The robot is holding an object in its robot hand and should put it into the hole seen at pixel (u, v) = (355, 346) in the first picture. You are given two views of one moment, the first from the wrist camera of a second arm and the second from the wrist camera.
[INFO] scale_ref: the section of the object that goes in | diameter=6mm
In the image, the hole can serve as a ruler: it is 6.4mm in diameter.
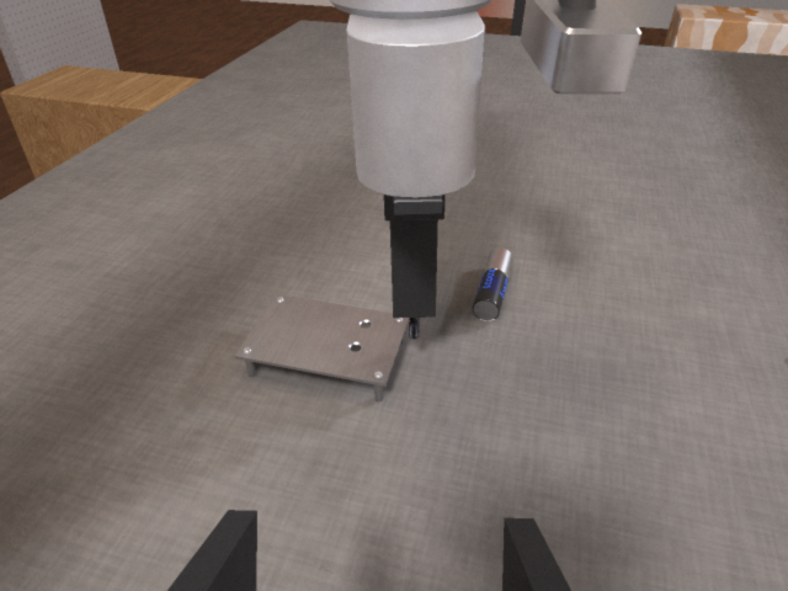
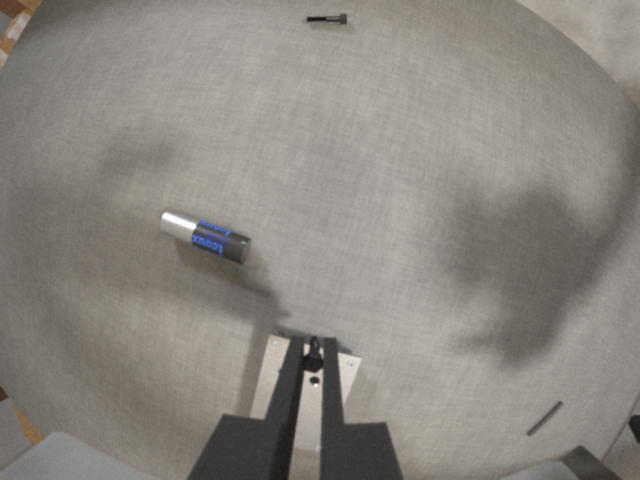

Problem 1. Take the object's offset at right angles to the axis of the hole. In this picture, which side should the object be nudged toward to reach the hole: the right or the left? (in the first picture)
It should be nudged toward the left.
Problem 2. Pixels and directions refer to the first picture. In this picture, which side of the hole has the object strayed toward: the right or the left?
It has strayed toward the right.
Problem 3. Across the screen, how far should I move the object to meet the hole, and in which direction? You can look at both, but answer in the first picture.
34.2 mm to the left
